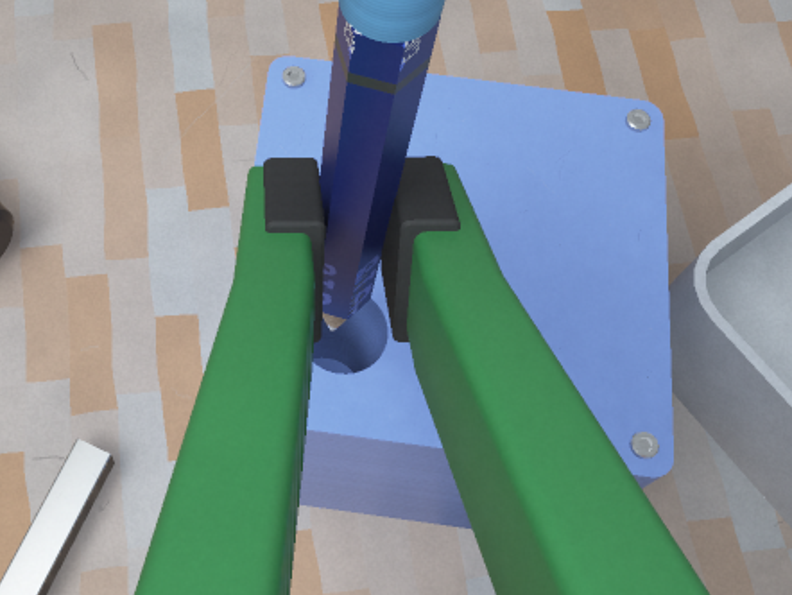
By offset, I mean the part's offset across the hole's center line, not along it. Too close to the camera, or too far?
Too close.
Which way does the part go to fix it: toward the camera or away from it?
Away from the camera, 2.0 mm.
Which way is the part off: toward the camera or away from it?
Toward the camera, 2.0 mm.
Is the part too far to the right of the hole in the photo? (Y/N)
N
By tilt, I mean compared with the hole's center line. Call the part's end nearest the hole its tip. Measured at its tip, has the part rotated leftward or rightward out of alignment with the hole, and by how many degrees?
Rightward, 1.7°
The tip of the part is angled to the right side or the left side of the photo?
It is angled to the right side.
